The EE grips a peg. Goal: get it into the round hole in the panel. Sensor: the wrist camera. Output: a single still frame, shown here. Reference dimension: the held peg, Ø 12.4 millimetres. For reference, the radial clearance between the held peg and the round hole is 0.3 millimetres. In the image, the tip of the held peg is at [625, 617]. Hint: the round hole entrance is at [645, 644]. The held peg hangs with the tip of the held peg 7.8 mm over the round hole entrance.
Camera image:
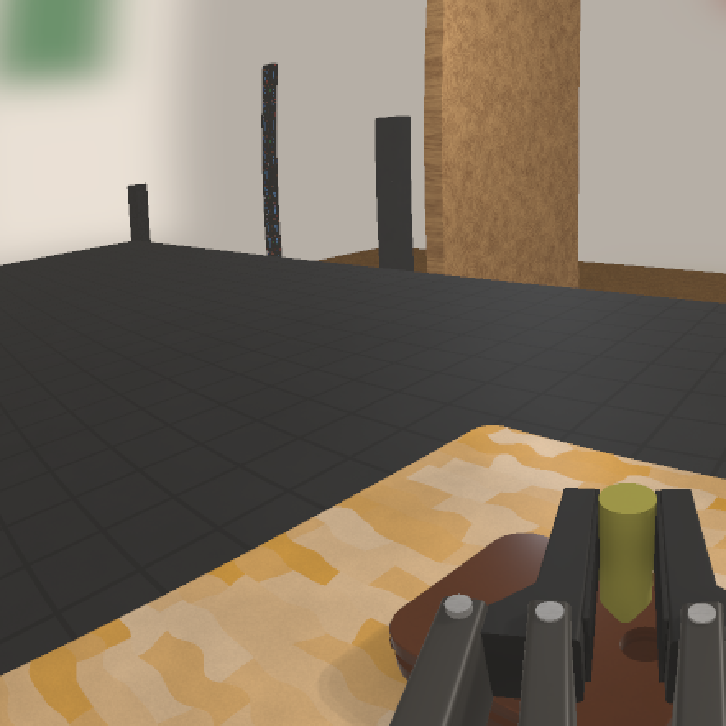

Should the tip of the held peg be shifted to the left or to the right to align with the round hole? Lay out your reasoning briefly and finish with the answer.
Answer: Lower end at [625, 617], round hole at [645, 644]
Gap along the axis ≈ 7.8 mm
Pushed straight in, it lands at [624, 639]
Its miss has a component of 21.1 px to the left
Scale that way ≈ 4.05 px/mm
Offset = 21.1 / 4.05 = 5.2 mm
So: right
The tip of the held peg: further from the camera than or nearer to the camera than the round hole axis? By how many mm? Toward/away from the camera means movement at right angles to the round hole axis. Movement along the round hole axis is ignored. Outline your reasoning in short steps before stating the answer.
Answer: Lower end at [625, 617], round hole at [645, 644]
Gap along the axis ≈ 7.8 mm
Pushed straight in, it lands at [624, 639]
Its miss has a component of 4.0 px further from the camera
Scale that way ≈ 2.69 px/mm
Offset = 4.0 / 2.69 = 1.5 mm
So: further, 1.5 mm
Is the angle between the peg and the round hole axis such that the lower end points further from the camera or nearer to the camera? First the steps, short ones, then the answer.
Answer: Lower end at [625, 617]
30 mm back along its center line: [627, 521]
If it were straight, that would be at [626, 518]
The difference has a component of 2.9 px nearer to the camera
At about 2.47 px/mm, that's 2.9 / 2.47 = 1.2 mm
Its upper end leans asin(1.2 / 30) = 2° that way, so its lower end points further from the camera
So: further
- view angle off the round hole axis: 45 deg
